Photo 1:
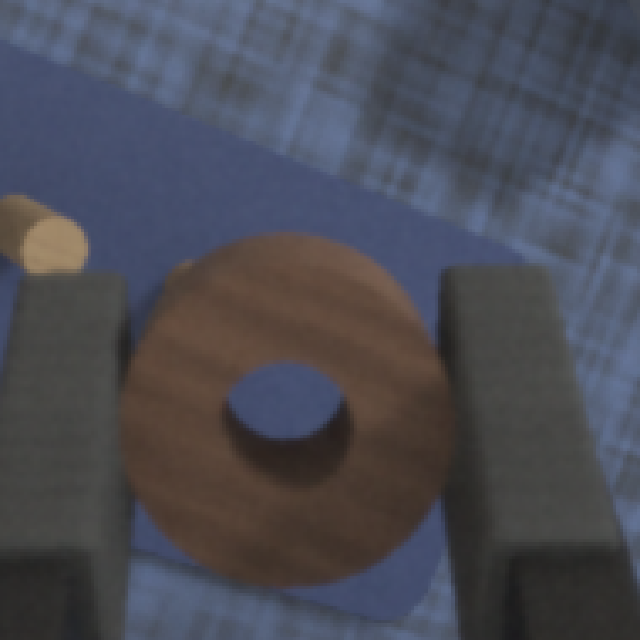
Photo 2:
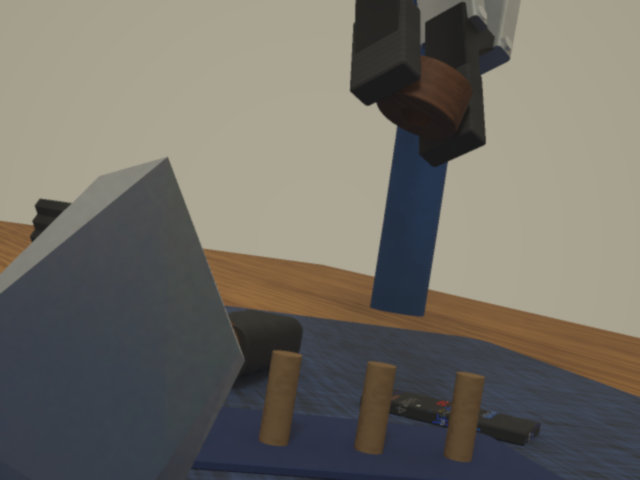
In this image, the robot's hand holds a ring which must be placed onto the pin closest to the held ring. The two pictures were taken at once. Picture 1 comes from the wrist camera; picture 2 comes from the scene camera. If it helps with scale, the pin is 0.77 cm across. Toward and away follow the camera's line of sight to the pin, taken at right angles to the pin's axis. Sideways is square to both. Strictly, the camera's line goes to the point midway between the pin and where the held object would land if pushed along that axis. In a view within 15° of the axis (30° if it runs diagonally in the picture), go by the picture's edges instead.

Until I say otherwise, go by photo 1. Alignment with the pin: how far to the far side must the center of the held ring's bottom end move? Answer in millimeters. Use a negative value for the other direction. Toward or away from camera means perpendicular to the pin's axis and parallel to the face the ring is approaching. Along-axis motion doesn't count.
-1.9

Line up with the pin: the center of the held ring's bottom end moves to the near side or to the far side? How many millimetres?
1.9 mm to the near side

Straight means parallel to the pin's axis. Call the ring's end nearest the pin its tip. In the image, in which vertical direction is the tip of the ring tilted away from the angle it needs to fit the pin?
Up

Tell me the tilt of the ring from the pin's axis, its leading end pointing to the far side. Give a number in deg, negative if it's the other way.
17

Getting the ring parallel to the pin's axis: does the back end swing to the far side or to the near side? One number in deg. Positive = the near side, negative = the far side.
-17
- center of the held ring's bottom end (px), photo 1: (284, 380)
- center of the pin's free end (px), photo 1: (55, 250)
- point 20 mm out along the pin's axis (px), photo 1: (100, 278)
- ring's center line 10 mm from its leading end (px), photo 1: (285, 420)
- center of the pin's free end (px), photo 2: (382, 364)
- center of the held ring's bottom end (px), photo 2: (415, 117)
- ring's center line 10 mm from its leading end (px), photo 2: (429, 84)
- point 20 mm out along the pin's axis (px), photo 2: (394, 289)
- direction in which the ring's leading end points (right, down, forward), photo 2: [-0.41, 0.88, -0.24]
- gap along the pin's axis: 65.2 mm
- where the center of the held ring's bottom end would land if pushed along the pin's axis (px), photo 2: (375, 364)
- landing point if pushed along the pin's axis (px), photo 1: (72, 251)

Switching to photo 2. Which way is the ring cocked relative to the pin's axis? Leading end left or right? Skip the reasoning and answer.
left

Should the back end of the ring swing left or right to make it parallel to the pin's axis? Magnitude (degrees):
14° left

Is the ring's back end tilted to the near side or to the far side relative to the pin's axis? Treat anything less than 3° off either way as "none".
far side

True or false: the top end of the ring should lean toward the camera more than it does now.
True
